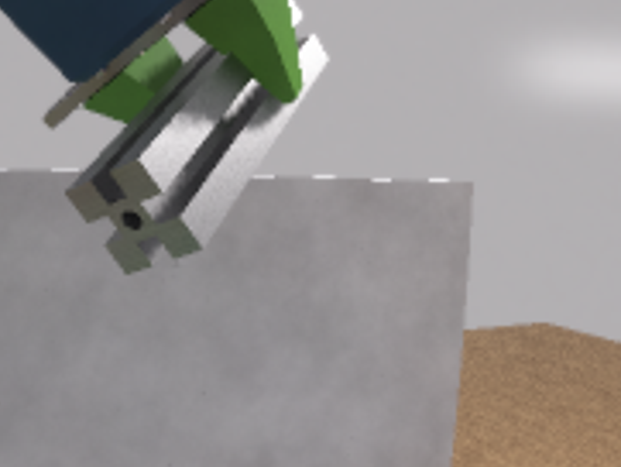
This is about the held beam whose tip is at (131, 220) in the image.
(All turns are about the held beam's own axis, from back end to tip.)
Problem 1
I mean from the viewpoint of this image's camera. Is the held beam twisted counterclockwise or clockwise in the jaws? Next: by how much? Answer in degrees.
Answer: Clockwise, 8.4°
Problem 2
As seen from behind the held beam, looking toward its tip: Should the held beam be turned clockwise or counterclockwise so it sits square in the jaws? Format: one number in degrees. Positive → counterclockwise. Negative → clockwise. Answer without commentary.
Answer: -8.4
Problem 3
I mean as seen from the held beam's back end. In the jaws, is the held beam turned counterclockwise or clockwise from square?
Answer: Counterclockwise
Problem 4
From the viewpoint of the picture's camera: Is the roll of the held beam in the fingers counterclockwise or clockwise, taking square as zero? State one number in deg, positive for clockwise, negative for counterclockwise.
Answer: 8.4
